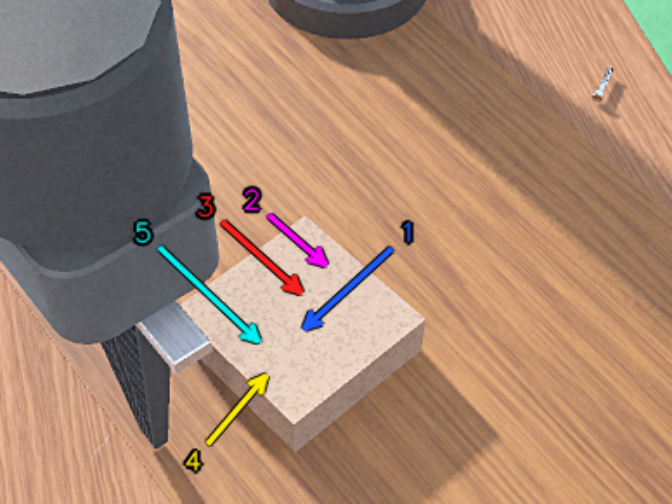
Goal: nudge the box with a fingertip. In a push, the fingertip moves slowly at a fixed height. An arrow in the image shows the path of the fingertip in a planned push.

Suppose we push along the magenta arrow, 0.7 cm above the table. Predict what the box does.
It slides, and turns clockwise by about 20° (seen from above).
